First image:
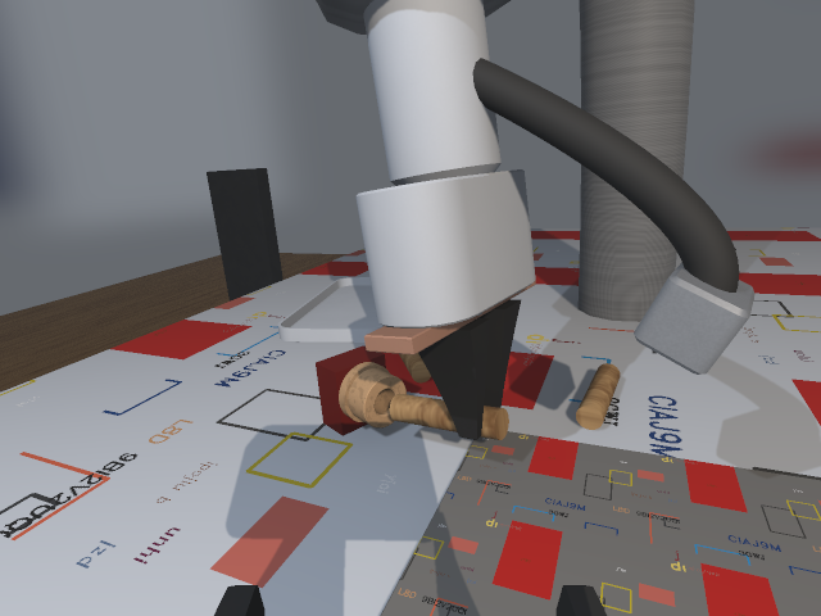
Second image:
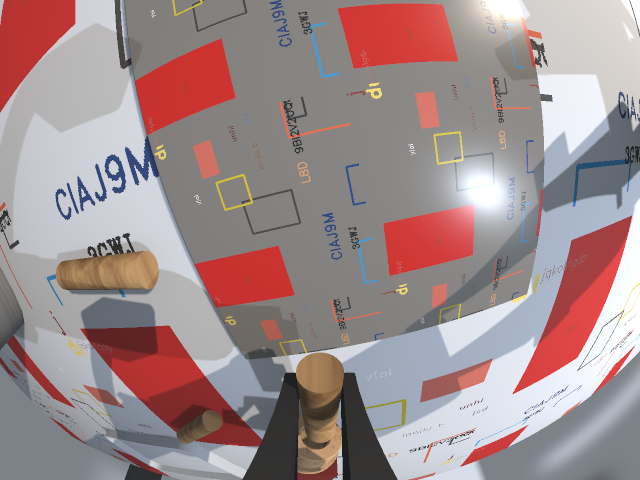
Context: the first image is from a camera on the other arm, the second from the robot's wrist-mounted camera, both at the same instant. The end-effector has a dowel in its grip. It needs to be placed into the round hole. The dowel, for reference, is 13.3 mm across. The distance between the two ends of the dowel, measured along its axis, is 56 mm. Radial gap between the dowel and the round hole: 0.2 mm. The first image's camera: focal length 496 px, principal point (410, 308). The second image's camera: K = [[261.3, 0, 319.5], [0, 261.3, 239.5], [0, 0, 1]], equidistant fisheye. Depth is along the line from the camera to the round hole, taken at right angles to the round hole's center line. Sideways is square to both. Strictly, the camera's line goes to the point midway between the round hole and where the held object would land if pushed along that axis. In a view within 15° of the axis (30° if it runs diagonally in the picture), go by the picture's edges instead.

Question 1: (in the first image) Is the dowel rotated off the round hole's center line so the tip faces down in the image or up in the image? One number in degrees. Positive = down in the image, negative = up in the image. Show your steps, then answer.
Tip at (398, 407)
50 mm back along its center line: (489, 422)
If it were straight, that would be at (474, 447)
The difference has a component of 29.2 px up in the image
At about 2.41 px/mm, that's 29.2 / 2.41 = 12.1 mm
Its tail end leans asin(12.1 / 50) = 14° that way, so its tip points down in the image
So: 14
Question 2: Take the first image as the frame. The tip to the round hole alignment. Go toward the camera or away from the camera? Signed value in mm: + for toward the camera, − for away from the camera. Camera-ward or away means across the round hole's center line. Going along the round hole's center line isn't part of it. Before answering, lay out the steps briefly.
The first image: tip at (398, 407), round hole at (386, 402)
The second image: tip at (319, 429), round hole at (315, 435)
Let g be the gap along the axis, d the offset away from the first image's camera, and s the offset downward in the first image
s ≈ -0.5 mm
In the first image it looks 6.3 mm out along the axis: 0.7 g + 0.72 d = 6.3
In the second image it looks 0.3 mm across the axis (right is positive): -0.97 d + 0.25 s = 0.3
Solving: g = 9.5 mm, d = -0.4 mm
So: -0.4
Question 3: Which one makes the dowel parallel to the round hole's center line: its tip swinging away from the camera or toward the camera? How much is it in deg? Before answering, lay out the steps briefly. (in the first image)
If it were straight, the dowel would be seen about 46° from end-on
It's seen about 52° from end-on
Its tail end leans 52 - 46 = 6° away from the camera, so its tip points toward the camera
So: away, 6°
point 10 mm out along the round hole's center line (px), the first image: (398, 408)
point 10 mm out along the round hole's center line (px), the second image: (320, 427)
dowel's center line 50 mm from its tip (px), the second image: (319, 381)
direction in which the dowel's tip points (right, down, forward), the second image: [0.00, 0.85, 0.52]
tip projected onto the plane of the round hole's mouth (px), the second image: (315, 437)
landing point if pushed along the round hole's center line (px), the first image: (386, 400)
